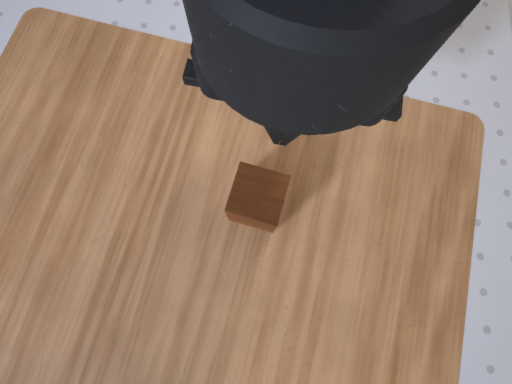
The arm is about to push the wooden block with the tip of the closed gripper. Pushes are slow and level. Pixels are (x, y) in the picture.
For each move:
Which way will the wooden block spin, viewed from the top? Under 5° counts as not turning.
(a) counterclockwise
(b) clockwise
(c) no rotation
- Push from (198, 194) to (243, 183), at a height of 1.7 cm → b
